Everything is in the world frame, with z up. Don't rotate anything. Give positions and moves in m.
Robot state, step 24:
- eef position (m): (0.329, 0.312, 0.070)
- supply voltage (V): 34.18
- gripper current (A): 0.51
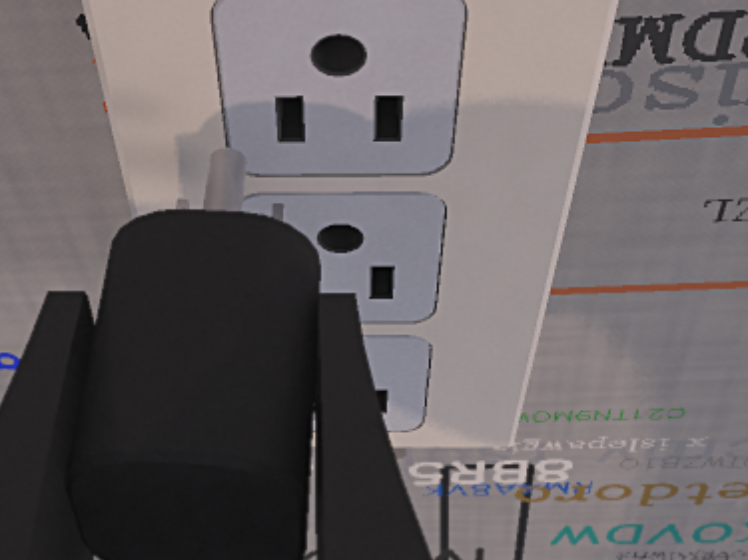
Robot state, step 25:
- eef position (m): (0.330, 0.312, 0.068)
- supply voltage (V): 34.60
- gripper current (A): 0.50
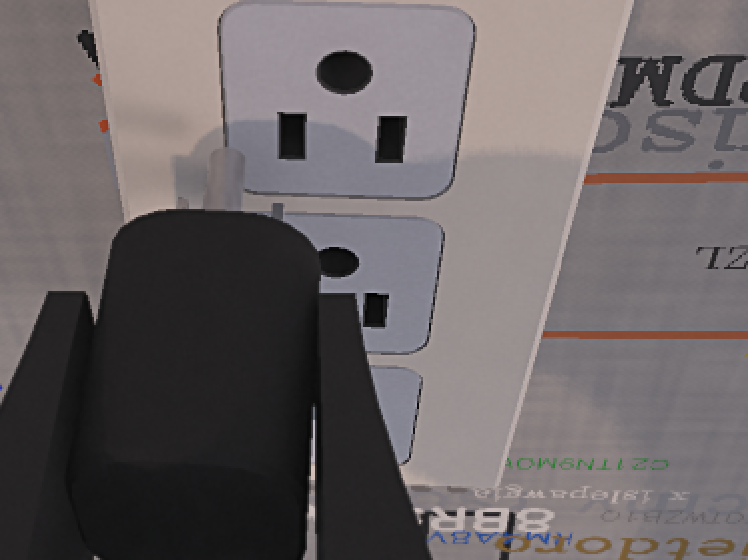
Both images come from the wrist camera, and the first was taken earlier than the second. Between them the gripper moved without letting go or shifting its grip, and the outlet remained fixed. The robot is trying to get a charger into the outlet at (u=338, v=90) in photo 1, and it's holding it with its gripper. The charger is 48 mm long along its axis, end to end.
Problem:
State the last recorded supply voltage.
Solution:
34.60 V
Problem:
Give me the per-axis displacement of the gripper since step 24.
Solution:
(0.001, 0.000, -0.002)
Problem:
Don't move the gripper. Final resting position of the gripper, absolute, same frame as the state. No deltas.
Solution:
(0.330, 0.312, 0.068)
